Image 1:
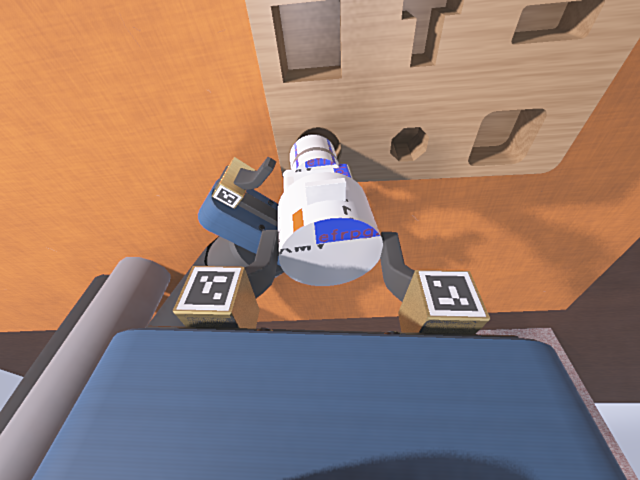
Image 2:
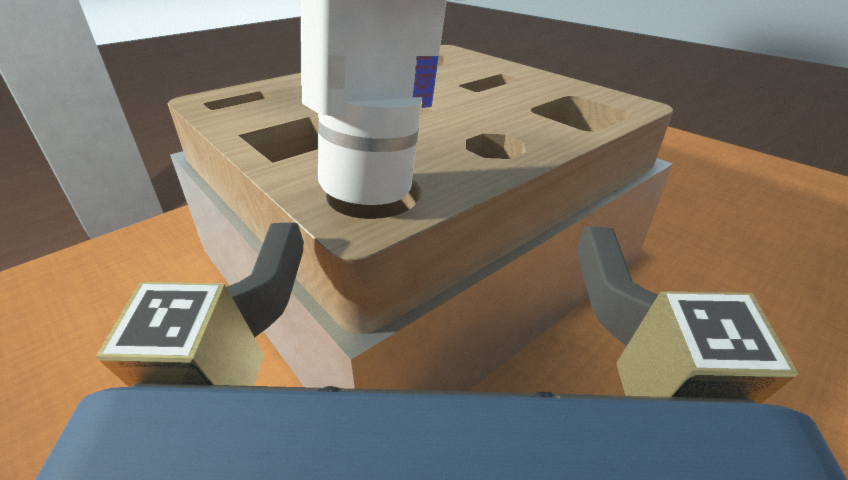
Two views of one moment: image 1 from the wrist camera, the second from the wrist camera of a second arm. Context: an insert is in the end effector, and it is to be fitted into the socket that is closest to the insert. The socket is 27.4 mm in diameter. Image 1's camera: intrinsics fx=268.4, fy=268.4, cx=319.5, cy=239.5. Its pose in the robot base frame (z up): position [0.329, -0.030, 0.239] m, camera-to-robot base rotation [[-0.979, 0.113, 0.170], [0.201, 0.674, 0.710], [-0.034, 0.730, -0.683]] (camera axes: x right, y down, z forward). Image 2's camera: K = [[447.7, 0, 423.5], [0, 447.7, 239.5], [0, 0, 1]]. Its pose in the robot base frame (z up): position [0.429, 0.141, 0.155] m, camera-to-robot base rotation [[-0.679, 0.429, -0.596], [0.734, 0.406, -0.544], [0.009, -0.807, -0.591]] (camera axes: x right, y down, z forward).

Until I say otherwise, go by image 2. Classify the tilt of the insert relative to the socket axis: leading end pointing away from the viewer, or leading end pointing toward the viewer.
Toward
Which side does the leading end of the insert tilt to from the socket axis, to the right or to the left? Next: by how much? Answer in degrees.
Left, 7°
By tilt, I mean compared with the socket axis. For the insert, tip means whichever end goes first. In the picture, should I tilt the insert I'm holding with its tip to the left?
No
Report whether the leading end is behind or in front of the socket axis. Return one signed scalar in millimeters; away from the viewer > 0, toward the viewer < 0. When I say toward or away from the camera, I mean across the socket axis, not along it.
-2.5
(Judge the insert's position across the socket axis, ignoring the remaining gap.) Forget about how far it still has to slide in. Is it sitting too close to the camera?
Yes
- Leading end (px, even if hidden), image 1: (312, 155)
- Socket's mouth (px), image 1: (318, 150)
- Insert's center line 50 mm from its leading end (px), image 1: (322, 208)
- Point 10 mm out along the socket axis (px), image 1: (317, 158)
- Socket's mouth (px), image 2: (374, 192)
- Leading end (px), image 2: (365, 184)
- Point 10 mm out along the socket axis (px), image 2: (372, 163)
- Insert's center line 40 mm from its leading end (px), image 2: (375, 37)
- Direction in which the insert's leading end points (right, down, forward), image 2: [-0.13, 0.85, 0.51]
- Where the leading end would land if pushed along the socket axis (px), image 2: (366, 197)
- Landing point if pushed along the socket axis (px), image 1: (313, 151)
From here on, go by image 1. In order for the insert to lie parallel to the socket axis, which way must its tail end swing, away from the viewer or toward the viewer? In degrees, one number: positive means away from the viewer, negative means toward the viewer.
+1
